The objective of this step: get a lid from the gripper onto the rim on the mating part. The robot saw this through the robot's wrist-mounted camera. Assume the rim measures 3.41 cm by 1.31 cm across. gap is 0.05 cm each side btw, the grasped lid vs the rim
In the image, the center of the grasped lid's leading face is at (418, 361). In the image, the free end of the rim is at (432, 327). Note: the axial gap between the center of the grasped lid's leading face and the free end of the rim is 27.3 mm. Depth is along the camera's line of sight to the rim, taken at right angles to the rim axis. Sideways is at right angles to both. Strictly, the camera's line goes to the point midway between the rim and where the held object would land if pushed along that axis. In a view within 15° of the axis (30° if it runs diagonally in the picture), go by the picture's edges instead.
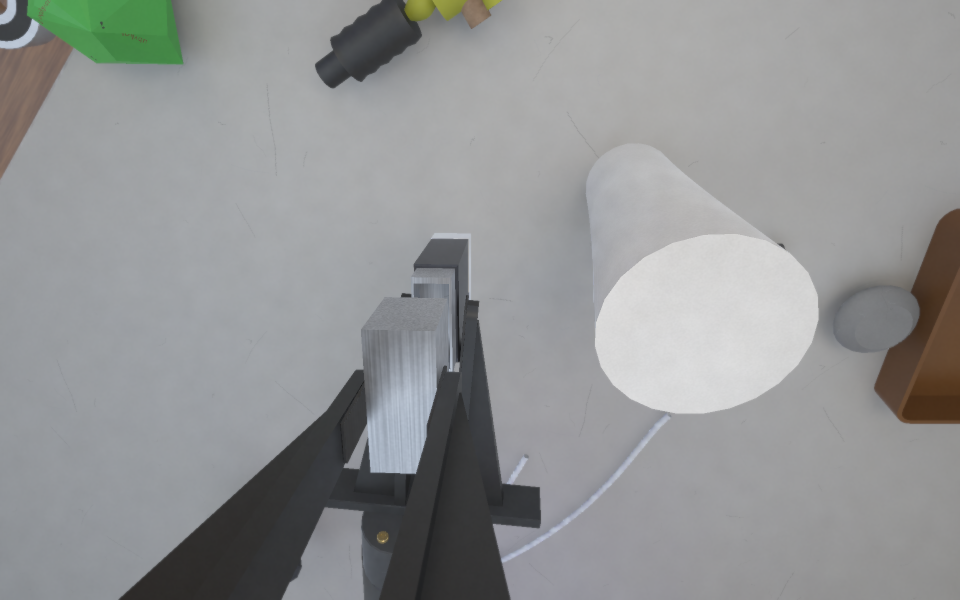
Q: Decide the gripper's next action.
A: It's lined up and straight, so push it straight on.
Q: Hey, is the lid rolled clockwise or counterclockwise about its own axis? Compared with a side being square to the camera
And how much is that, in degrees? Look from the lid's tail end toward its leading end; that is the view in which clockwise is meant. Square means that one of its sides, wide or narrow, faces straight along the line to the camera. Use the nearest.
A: 22° counterclockwise
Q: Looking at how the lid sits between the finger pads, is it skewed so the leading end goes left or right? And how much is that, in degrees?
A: 0°
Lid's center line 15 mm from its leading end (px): (408, 386)
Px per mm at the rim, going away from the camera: 2.8
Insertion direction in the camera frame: [0.05, -0.30, 0.95]
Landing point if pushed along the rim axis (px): (432, 327)
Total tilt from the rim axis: 0°
